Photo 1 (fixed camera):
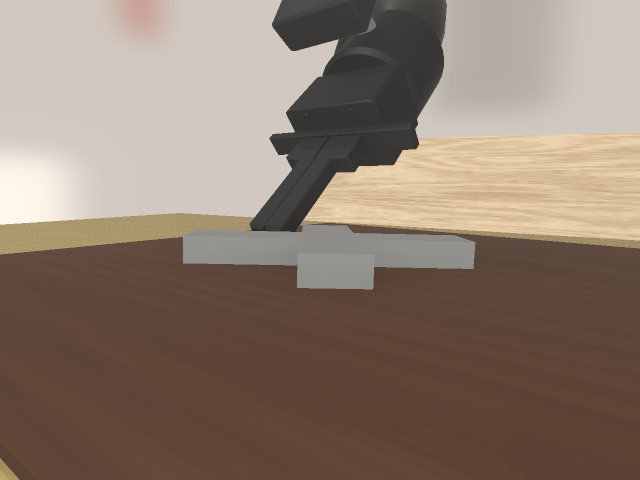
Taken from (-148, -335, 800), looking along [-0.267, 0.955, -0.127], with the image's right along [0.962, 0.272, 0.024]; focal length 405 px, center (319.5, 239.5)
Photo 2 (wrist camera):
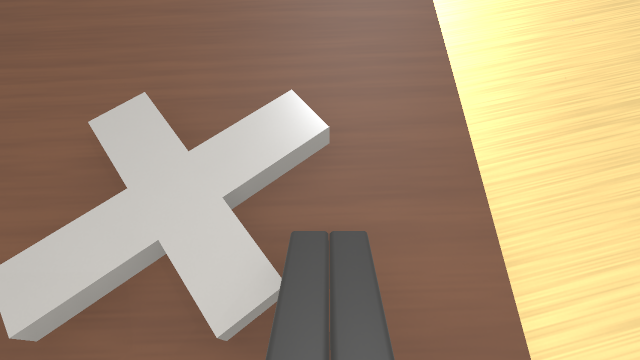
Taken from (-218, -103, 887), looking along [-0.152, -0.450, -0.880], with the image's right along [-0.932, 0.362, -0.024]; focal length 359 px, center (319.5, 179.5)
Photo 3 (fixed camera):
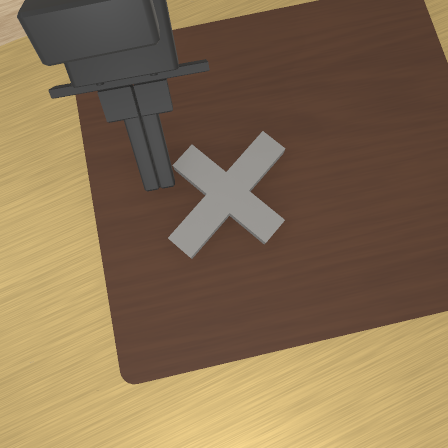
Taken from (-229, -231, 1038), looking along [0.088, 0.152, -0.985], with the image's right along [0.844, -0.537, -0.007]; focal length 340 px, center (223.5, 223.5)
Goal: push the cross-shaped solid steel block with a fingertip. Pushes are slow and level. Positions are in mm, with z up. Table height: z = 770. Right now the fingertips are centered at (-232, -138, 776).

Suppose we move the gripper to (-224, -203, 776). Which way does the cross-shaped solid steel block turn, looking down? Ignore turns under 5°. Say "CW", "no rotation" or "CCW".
CCW

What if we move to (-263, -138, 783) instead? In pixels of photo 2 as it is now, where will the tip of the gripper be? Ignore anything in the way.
(419, 200)
